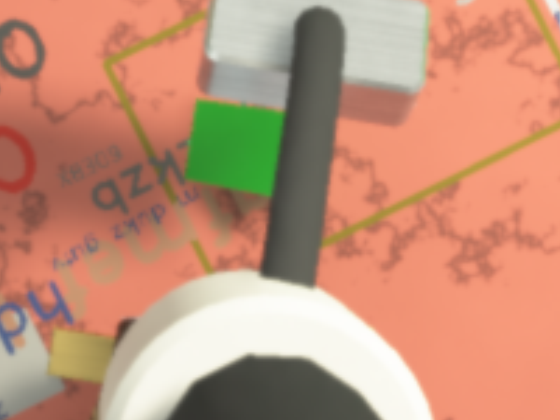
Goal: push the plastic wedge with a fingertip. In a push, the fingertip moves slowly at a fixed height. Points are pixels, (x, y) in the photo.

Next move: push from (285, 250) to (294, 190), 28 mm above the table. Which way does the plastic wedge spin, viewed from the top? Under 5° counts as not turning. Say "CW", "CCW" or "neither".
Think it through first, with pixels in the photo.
In the photo, it goes mostly up.
The center of mass is at (258, 149). Projected to the push's height, it's at (262, 151).
The push's line passes right of the center of mass.
Pushing up, right of the center of mass, turns it counterclockwise.
Answer: CCW
